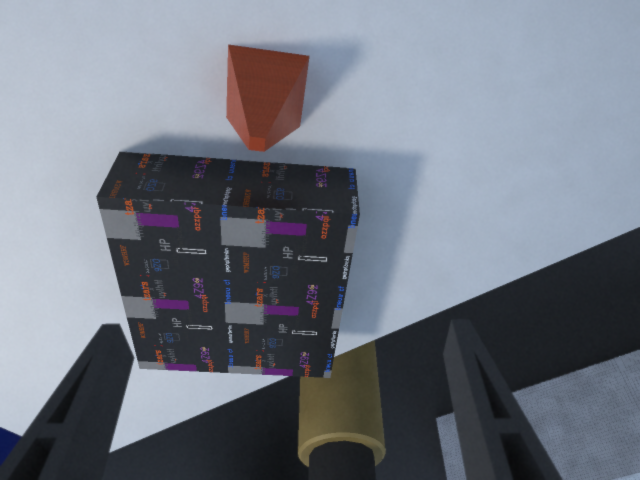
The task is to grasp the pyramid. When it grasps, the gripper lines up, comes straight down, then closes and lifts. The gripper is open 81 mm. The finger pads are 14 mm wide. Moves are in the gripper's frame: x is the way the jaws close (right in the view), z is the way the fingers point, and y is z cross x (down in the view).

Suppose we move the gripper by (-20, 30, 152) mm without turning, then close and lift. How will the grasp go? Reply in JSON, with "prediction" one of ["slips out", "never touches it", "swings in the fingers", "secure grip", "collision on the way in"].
{"prediction": "secure grip"}

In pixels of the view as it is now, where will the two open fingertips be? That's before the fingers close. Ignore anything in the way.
(185, 135) and (344, 132)

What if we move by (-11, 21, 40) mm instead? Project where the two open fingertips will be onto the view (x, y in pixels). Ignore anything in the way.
(142, 282) and (382, 279)

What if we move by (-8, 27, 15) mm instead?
(137, 354) and (398, 351)

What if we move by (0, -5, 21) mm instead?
(142, 268) and (436, 264)

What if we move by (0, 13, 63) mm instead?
(184, 220) and (409, 216)

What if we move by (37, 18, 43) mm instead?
(286, 267) and (526, 264)

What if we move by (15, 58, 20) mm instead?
(228, 394) and (456, 392)

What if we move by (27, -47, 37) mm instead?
(228, 100) and (559, 95)
